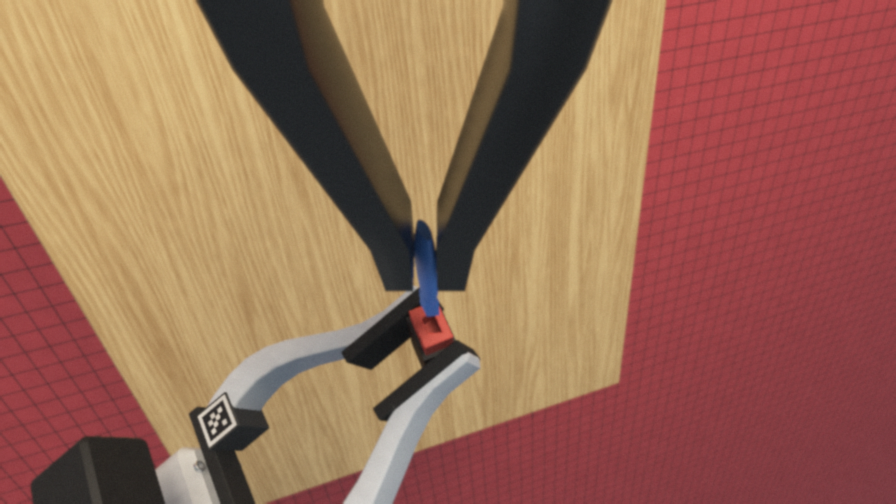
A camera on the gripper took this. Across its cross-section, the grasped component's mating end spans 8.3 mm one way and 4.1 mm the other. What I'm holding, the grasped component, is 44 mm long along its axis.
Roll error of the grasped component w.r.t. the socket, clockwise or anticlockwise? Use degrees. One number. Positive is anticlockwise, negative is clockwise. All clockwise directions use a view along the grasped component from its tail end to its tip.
2

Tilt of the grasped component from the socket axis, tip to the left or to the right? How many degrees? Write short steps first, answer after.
Tip at (429, 308)
30 mm back along its center line: (426, 259)
If it were straight, that would be at (424, 267)
The difference has a component of 2.9 px to the right
At about 3.36 px/mm, that's 2.9 / 3.36 = 0.9 mm
Its tail end leans asin(0.9 / 30) = 2° that way, so its tip points to the left
Answer: left, 2 deg

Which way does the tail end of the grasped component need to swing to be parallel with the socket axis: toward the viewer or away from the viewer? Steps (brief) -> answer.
If it were straight, the grasped component would be seen about 24° from end-on
It's seen about 29° from end-on
Its tail end leans 29 - 24 = 5° away from the viewer, so its tip points toward the viewer
Answer: toward

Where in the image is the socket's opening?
(430, 323)

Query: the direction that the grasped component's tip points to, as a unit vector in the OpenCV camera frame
[0.00, 0.58, 0.82]

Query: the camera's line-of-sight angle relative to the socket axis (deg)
23 deg

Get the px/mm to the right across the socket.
2.7

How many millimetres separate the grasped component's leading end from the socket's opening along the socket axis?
13.7 mm

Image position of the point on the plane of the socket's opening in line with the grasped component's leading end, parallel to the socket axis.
(430, 323)
